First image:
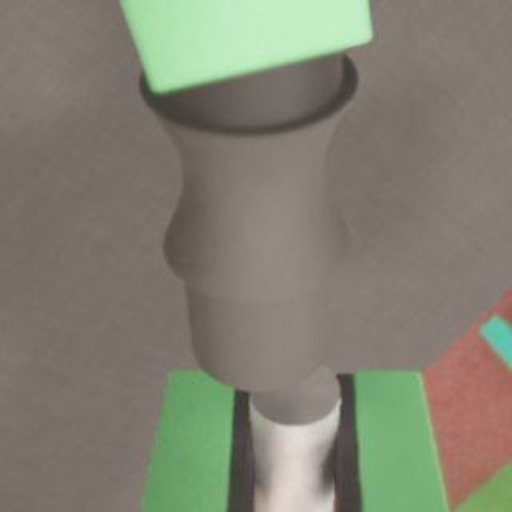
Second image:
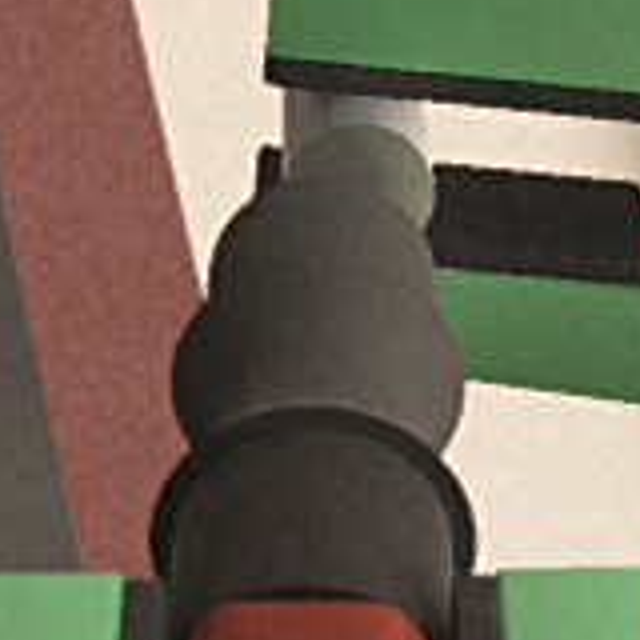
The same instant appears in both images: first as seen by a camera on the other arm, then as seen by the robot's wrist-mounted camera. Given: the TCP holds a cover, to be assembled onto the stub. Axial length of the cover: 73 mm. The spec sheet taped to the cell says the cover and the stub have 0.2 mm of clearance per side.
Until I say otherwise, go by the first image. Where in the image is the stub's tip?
x=294, y=390

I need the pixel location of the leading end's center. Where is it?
x=261, y=342

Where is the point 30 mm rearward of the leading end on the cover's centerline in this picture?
x=251, y=121

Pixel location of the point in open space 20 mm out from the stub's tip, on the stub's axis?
x=295, y=271

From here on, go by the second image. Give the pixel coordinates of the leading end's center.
x=321, y=279

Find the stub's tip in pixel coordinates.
x=358, y=194

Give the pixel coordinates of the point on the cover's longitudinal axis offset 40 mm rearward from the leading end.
x=311, y=599

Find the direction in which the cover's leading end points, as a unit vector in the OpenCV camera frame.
[0.01, -0.61, 0.79]

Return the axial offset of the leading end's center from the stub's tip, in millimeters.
6.2 mm

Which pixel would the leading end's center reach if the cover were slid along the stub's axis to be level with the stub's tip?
x=320, y=241

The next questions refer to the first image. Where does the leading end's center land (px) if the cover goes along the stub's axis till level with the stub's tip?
x=262, y=375

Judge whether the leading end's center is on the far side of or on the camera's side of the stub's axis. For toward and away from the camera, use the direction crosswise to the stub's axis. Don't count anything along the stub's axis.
Far side

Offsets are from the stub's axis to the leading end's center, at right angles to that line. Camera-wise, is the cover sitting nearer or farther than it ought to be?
farther

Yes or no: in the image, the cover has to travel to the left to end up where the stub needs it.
No

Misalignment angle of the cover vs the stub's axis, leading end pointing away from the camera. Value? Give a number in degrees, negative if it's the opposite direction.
-1.6

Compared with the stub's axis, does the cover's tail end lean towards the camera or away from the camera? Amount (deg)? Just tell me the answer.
Away, 1.6 degrees
